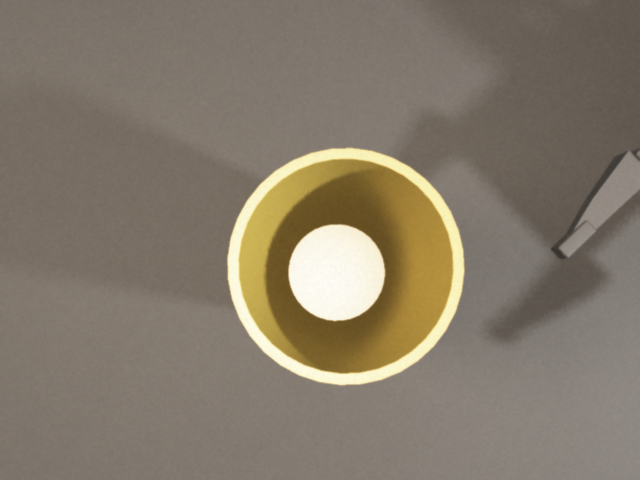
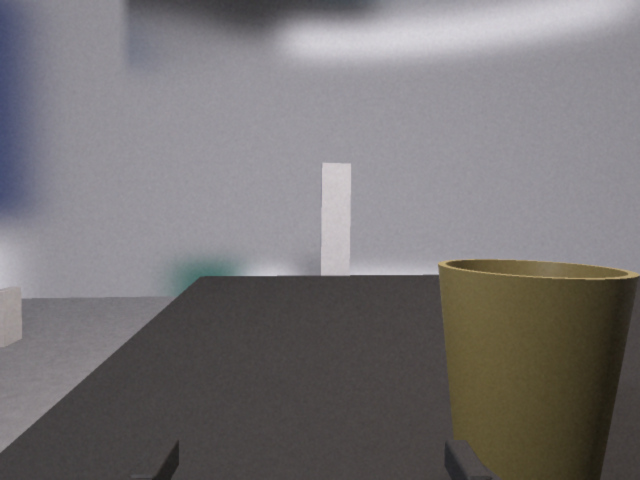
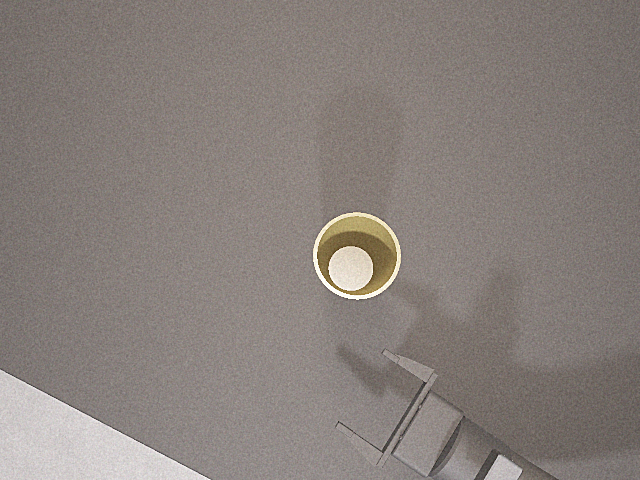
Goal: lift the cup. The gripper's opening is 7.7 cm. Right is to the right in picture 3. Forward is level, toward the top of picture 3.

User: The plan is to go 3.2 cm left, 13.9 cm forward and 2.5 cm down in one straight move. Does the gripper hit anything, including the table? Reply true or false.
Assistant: true
